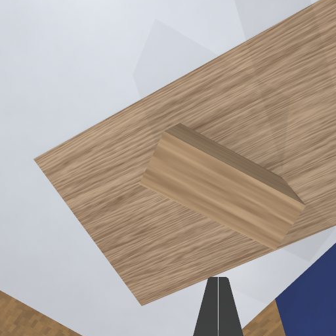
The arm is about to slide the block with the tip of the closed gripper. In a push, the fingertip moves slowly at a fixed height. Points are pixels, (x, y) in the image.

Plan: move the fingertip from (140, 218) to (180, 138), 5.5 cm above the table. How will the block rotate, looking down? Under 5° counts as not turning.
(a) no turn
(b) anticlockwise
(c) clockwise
c
